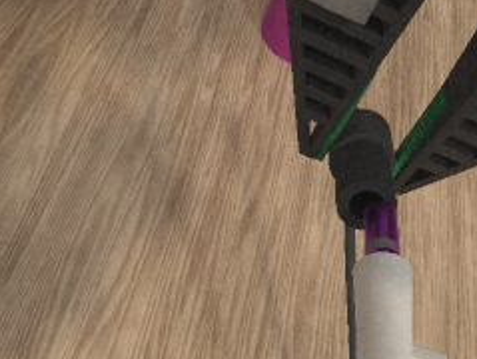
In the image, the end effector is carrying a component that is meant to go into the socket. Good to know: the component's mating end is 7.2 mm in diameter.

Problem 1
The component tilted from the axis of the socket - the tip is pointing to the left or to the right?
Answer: Right

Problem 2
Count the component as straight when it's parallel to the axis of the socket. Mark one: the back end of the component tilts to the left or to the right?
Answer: left

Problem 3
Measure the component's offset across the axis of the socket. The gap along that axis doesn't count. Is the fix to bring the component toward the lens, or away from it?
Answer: Toward the lens, 1.6 mm.

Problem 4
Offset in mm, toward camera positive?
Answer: -1.6 mm

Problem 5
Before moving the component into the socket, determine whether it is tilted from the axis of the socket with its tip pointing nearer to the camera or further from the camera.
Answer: Nearer

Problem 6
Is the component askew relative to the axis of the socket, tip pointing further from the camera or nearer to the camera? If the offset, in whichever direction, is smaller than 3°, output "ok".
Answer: Nearer

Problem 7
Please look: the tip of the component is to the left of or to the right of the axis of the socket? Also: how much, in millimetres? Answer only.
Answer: 2.9 mm right

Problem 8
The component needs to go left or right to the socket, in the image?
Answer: Left
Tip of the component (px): (380, 212)
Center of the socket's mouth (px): (366, 206)
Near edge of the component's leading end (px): (379, 200)
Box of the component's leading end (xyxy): [364, 200, 397, 224]
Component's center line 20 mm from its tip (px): (382, 285)
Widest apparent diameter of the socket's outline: 35 px
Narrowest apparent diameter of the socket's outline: 28 px
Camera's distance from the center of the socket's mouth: 12.6 cm
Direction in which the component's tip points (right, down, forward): [0.06, -0.64, 0.77]
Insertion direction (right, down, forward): [0.00, -0.53, 0.85]
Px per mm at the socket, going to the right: 4.7

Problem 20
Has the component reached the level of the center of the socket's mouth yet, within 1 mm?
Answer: Yes
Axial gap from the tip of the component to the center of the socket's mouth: 0.7 mm
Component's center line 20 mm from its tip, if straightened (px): (389, 275)
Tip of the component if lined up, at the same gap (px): (366, 207)
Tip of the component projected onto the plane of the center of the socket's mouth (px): (380, 210)
